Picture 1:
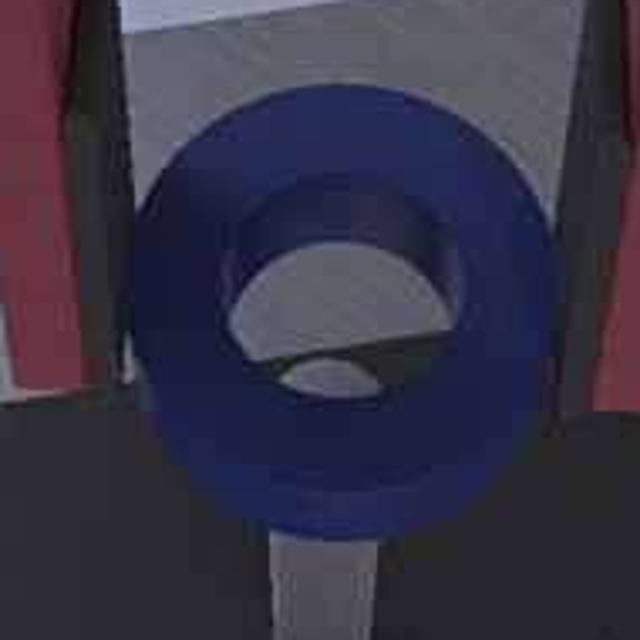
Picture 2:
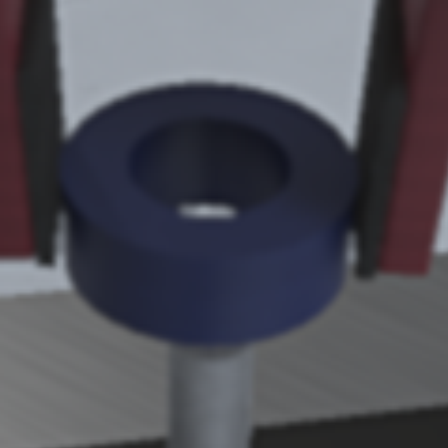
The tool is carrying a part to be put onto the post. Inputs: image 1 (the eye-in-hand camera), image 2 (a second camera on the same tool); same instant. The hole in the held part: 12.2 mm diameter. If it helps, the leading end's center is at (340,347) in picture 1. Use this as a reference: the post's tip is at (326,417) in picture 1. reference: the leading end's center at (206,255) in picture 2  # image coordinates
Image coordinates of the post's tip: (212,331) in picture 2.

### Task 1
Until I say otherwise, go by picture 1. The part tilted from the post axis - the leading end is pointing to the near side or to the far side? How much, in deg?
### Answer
0.0°
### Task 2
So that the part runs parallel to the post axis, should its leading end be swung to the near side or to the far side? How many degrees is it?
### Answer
0.0°
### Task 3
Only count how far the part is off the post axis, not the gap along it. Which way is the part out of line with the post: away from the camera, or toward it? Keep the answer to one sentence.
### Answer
It is out of line away from the camera.
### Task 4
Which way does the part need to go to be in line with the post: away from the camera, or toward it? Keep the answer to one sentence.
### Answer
It needs to go toward the camera.
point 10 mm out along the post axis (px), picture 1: (328,350)
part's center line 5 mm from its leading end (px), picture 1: (341,310)
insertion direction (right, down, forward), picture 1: [-0.04, 0.23, 0.97]
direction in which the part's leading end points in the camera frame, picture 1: [-0.04, 0.23, 0.97]
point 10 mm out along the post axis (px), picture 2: (215,232)
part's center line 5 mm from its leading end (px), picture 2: (208,202)
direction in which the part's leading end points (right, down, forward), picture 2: [-0.05, 0.69, 0.72]
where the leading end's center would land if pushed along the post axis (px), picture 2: (203,337)
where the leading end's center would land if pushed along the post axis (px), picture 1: (338,404)
